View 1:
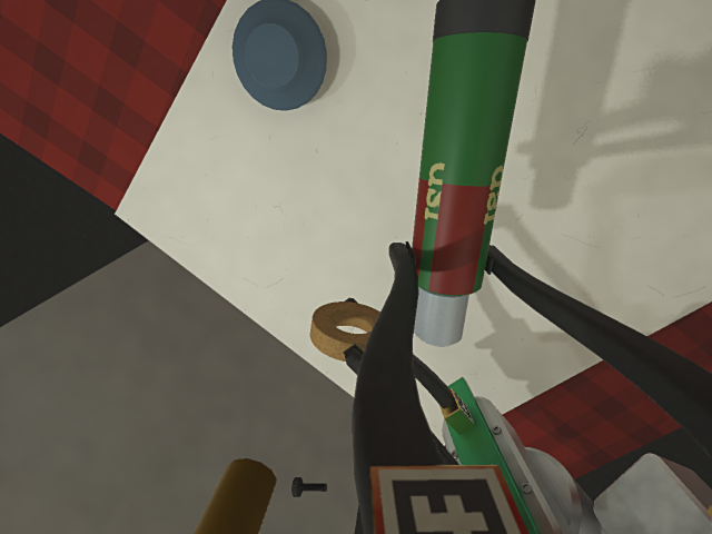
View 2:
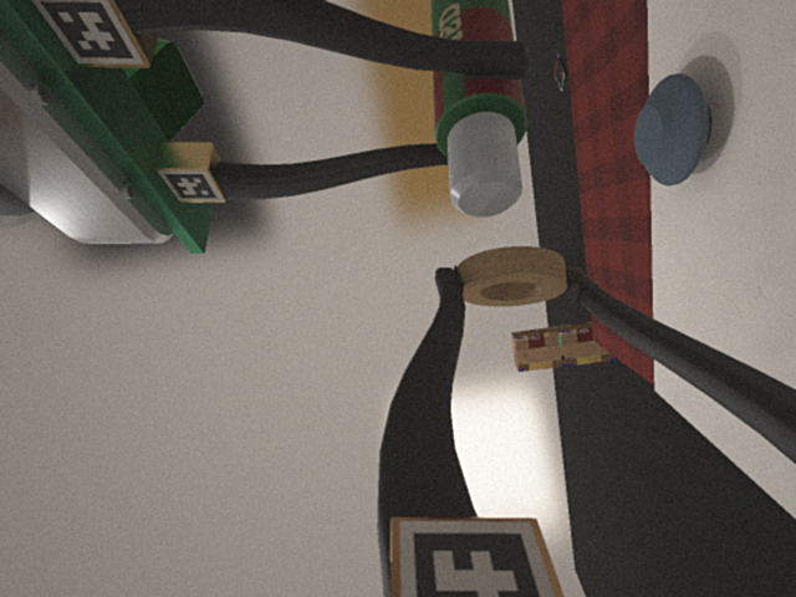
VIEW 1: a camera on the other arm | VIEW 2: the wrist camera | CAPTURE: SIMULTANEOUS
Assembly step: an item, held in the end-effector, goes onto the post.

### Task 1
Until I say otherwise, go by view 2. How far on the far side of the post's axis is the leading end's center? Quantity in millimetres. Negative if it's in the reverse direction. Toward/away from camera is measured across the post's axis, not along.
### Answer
34.1
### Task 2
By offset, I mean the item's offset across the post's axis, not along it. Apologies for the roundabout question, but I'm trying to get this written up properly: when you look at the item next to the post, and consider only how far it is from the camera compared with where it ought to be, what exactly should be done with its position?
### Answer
Move it closer to the camera
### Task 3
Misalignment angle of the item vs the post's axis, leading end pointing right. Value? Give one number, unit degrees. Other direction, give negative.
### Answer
2
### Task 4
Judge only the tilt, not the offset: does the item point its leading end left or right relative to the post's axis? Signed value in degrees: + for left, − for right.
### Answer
-2
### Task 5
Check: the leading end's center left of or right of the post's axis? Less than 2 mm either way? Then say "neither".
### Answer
right
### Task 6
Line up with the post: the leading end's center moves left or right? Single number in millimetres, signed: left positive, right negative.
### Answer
4.2
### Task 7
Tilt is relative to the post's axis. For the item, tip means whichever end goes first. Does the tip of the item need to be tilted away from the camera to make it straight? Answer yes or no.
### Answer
yes
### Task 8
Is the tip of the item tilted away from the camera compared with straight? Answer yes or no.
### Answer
no
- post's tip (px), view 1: (436, 336)
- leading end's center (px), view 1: (353, 320)
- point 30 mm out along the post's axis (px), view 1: (427, 398)
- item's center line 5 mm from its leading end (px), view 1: (351, 331)
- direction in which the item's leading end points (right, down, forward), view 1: [0.16, -0.92, -0.36]
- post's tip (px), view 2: (486, 200)
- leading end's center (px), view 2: (508, 267)
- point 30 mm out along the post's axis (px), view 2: (496, 308)
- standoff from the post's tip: 2.1 mm
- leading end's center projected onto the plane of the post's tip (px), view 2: (508, 261)
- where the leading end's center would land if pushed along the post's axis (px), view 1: (353, 316)
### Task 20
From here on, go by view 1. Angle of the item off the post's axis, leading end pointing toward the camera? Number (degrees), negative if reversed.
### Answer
-1
